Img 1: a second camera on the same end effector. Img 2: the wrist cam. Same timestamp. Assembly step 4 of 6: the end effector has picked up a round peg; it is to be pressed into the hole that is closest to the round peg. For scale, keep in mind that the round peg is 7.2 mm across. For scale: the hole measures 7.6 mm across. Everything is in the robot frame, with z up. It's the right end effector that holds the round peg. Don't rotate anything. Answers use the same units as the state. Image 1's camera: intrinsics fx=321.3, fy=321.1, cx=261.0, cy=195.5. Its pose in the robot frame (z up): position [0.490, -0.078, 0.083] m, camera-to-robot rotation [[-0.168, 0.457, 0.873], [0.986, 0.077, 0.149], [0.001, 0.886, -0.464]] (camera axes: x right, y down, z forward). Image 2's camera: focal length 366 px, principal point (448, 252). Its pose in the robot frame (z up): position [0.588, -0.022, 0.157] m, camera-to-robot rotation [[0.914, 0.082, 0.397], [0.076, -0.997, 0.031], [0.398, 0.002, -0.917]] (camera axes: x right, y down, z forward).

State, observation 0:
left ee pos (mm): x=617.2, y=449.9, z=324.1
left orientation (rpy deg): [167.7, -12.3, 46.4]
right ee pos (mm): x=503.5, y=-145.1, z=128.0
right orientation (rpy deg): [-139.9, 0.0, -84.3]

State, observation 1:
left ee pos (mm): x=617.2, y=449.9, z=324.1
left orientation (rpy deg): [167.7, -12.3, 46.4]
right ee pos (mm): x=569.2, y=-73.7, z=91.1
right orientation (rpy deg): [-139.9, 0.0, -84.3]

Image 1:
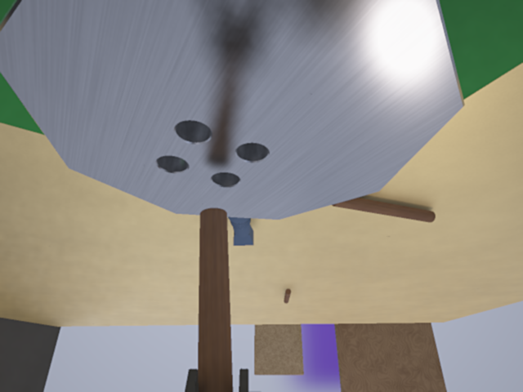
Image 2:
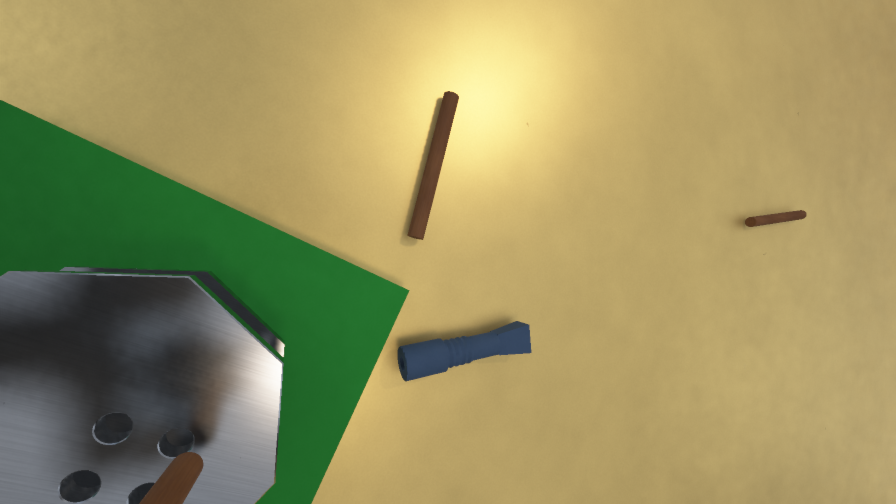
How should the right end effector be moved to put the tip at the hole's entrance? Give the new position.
x=565.0, y=-71.2, z=82.8
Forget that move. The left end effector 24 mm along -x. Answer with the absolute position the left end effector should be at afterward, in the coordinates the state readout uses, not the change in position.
x=593.2, y=449.9, z=324.1
